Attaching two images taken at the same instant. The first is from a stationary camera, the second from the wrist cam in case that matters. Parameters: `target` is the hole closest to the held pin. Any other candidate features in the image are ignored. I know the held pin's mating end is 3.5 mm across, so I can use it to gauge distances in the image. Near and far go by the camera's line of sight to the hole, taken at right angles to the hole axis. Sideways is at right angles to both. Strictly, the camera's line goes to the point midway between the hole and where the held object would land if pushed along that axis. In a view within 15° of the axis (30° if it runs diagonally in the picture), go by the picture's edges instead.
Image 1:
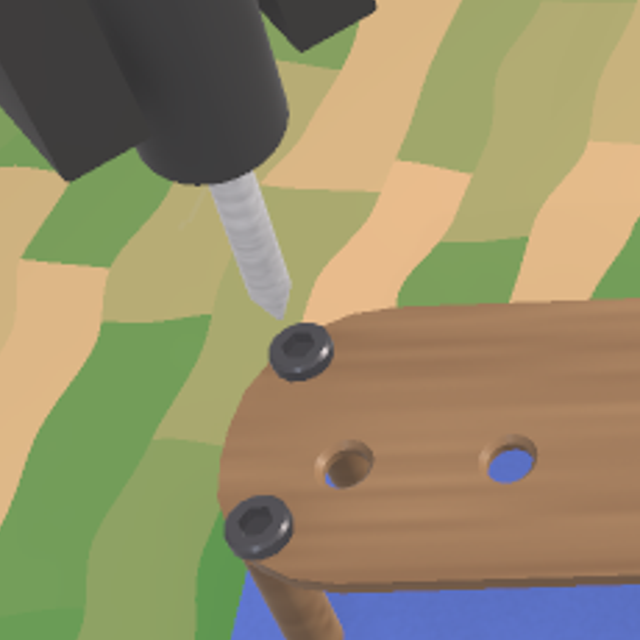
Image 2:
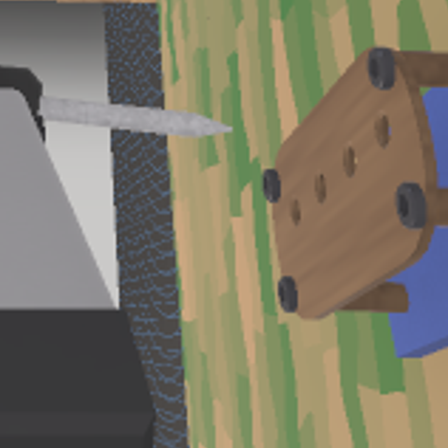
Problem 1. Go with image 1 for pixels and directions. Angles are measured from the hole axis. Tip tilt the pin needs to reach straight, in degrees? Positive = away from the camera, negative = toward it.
-10°

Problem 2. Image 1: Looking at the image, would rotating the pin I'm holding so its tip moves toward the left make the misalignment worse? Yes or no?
Yes
